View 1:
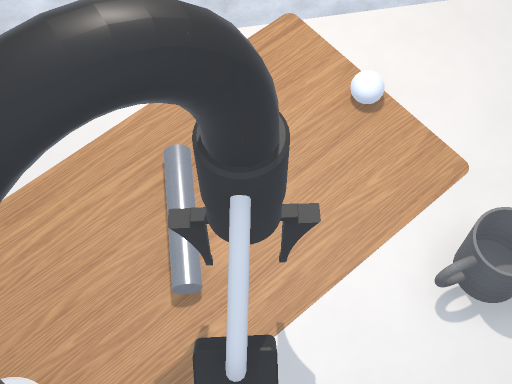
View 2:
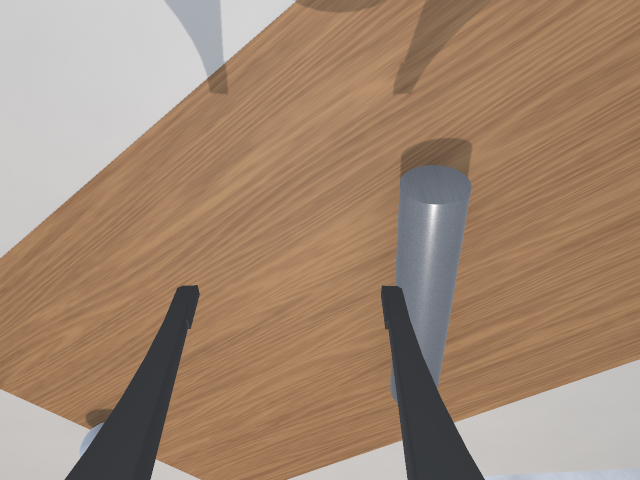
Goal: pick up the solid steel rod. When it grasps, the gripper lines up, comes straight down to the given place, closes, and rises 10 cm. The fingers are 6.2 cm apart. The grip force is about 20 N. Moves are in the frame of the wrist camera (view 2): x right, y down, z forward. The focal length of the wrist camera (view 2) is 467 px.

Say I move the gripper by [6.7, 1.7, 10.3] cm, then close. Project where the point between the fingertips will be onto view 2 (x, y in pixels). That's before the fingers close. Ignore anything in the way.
[421, 301]

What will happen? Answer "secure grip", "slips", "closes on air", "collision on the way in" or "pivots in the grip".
secure grip

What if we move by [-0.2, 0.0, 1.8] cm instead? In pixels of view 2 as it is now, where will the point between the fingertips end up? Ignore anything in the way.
[288, 284]

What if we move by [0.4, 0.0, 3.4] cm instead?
[305, 280]

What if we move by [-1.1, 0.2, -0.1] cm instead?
[258, 295]

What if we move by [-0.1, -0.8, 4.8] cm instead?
[293, 259]

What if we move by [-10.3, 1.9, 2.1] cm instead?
[25, 333]

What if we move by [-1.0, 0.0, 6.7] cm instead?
[278, 274]

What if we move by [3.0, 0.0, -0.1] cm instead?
[378, 290]

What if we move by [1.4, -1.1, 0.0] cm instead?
[331, 256]
